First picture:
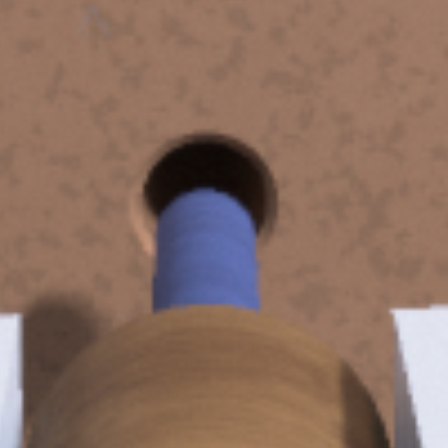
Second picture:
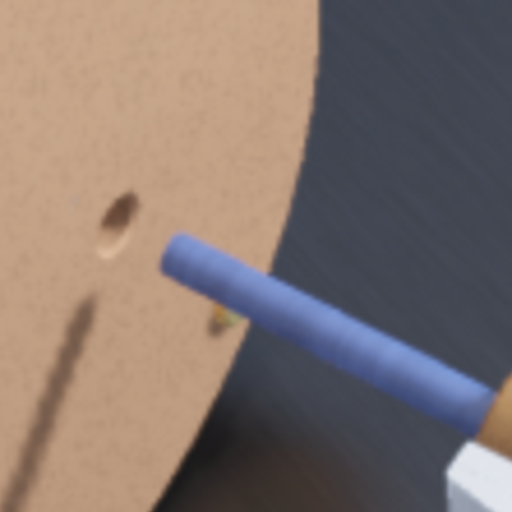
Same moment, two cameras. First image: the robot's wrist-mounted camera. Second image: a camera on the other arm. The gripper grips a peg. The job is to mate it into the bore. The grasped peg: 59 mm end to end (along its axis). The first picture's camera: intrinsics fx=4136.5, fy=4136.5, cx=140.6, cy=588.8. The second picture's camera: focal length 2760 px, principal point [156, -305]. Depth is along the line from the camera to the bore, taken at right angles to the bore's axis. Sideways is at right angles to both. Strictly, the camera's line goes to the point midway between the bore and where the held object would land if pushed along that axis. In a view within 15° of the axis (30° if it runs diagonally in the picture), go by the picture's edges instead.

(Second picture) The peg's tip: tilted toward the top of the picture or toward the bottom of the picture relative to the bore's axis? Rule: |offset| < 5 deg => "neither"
neither

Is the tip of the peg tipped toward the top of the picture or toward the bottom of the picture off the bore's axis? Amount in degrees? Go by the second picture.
0 deg
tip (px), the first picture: [204, 239]
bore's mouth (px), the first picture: [204, 205]
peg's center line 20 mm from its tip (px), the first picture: [206, 357]
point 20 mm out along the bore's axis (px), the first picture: [206, 314]
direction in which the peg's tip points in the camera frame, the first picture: [0.01, -0.32, 0.95]
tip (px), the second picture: [173, 254]
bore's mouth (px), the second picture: [118, 225]
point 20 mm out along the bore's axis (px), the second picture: [287, 313]
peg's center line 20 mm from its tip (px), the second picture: [347, 344]
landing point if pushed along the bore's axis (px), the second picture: [118, 225]
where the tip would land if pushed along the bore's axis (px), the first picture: [204, 205]
